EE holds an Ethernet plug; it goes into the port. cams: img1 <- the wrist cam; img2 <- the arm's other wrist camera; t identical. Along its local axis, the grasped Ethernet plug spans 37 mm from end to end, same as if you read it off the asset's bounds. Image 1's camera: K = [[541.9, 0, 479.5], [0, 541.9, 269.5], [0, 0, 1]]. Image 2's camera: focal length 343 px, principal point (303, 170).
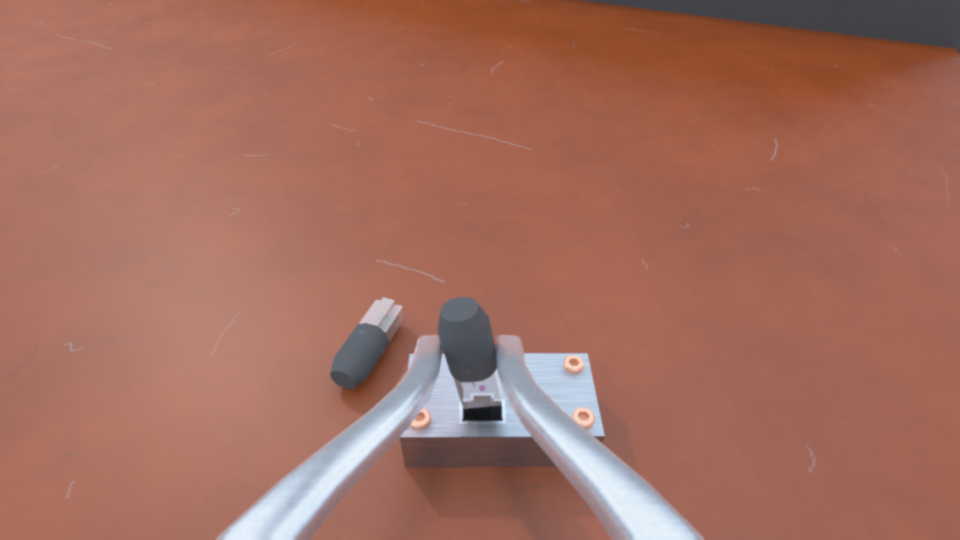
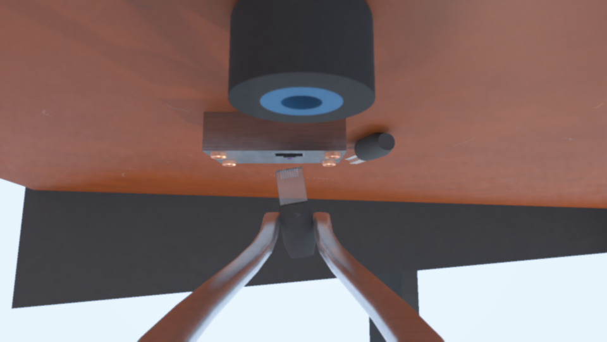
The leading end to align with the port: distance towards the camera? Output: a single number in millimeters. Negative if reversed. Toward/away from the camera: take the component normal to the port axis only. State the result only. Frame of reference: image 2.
-0.1
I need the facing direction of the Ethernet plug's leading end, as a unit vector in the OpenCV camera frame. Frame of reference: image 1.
[0.16, 0.75, 0.64]
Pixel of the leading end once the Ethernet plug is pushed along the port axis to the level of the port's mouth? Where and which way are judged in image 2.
(288, 154)
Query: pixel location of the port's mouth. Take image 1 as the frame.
(482, 411)
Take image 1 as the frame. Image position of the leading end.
(482, 398)
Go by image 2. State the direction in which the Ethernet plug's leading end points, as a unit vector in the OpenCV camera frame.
[-0.16, -0.98, 0.14]
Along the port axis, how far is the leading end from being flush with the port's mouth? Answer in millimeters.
6.6 mm
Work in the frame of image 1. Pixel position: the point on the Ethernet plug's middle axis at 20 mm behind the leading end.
(471, 353)
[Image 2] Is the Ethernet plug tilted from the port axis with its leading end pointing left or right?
left
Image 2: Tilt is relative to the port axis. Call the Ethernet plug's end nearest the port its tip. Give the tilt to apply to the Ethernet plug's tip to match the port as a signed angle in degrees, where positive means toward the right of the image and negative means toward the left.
+9.3°
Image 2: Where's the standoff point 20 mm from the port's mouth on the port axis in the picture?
(288, 200)
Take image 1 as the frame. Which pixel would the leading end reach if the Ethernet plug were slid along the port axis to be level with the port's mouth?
(482, 411)
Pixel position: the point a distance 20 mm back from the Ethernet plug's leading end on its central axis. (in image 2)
(295, 215)
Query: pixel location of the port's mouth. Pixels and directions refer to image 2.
(288, 154)
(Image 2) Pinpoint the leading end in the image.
(288, 169)
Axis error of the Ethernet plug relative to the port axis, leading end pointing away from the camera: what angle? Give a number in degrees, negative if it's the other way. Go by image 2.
0.6
